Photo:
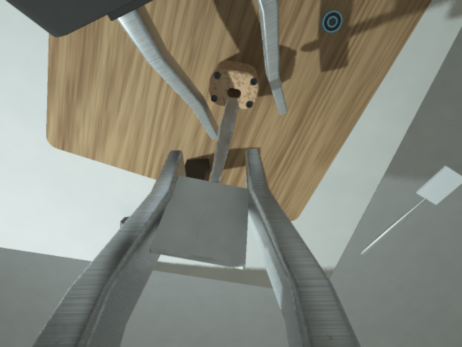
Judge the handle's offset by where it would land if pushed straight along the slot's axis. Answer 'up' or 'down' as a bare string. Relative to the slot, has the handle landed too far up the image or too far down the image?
up

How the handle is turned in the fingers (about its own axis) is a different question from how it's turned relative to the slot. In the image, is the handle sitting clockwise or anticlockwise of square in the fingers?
clockwise

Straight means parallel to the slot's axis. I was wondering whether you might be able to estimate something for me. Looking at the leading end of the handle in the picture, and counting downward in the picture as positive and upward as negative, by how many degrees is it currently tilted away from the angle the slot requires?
-4°

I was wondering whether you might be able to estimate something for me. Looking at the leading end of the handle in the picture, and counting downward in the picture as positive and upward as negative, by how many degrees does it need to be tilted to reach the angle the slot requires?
+4°

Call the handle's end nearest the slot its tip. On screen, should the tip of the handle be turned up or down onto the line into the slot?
down

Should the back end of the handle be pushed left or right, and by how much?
Right, 2°

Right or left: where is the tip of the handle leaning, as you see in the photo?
right

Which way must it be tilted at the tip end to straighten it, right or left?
left
